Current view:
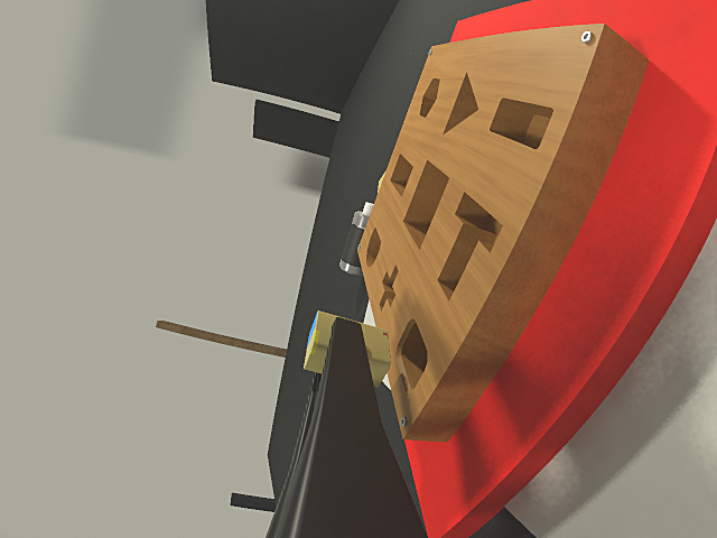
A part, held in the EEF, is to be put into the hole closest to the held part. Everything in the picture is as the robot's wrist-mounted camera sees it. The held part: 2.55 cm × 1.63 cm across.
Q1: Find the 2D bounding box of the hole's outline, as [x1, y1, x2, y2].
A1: [396, 318, 427, 393]

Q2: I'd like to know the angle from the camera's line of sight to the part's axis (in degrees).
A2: 74°

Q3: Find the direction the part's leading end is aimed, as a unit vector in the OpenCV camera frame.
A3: [0.94, 0.29, 0.16]

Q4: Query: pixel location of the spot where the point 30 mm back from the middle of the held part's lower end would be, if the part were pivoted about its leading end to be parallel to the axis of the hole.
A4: [318, 346]

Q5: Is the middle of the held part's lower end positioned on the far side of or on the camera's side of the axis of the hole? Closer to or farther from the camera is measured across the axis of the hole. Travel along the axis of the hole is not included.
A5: far side

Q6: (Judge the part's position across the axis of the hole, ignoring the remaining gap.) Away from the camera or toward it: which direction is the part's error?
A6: Away from the camera.

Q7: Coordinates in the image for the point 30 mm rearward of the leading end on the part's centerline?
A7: [318, 341]

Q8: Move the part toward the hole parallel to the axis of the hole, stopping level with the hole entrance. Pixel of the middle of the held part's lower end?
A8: [404, 362]

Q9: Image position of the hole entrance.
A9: [410, 355]

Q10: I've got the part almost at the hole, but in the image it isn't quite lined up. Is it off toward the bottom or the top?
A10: bottom

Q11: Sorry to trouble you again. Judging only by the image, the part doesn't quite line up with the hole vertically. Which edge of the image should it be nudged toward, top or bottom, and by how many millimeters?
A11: Top, 3.5 mm

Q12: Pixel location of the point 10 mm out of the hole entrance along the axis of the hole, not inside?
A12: [390, 351]

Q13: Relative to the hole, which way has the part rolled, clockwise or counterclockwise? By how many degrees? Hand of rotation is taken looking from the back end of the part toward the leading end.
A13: clockwise, 3°

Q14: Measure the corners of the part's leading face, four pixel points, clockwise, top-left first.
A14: [387, 327], [391, 365], [377, 390], [375, 352]

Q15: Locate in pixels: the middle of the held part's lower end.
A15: [382, 358]

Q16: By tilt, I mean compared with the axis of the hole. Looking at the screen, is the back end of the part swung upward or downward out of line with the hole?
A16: upward

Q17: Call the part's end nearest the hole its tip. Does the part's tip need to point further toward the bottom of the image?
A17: No

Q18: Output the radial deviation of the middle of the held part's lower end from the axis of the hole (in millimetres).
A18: 6.0 mm
